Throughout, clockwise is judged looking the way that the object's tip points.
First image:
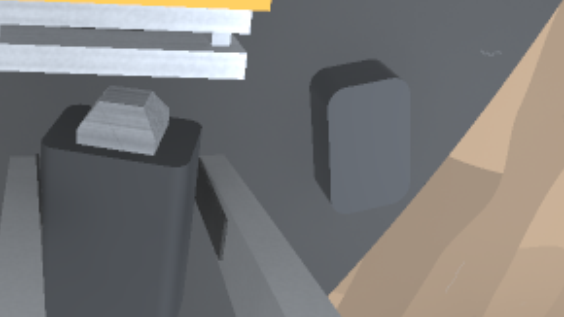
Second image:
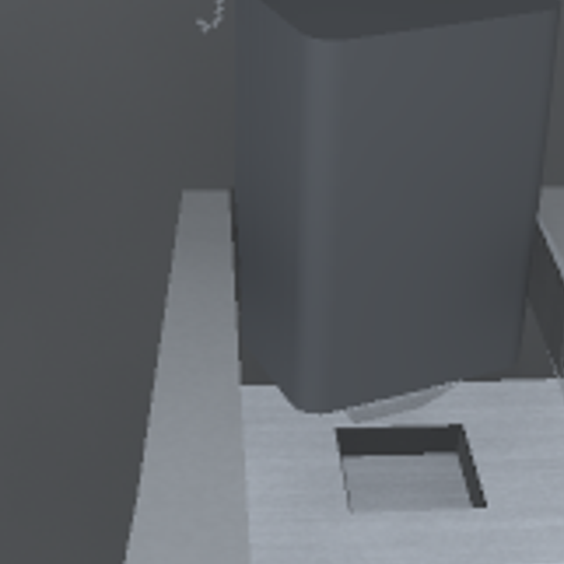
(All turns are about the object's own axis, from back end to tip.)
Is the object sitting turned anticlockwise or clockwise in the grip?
Anticlockwise
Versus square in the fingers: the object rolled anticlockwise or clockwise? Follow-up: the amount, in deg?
Anticlockwise, 20°
